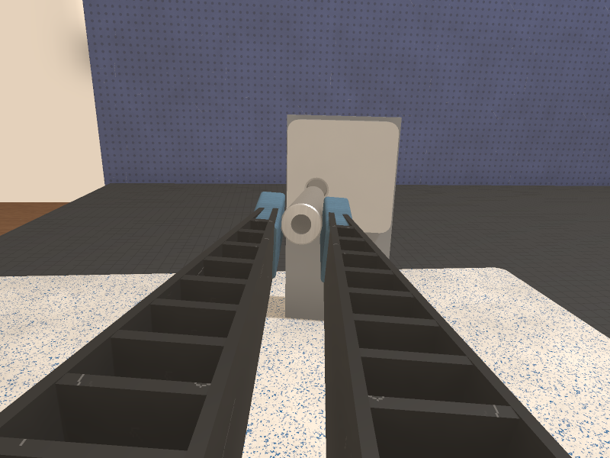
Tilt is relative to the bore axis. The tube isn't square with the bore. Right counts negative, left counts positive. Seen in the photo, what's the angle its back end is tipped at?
-3°
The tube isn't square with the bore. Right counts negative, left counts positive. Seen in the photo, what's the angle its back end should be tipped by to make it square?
3°
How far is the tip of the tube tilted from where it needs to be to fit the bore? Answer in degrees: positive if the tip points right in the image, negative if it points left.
-3°
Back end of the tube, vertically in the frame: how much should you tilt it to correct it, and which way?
7°, down
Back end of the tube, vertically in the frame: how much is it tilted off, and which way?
7°, up
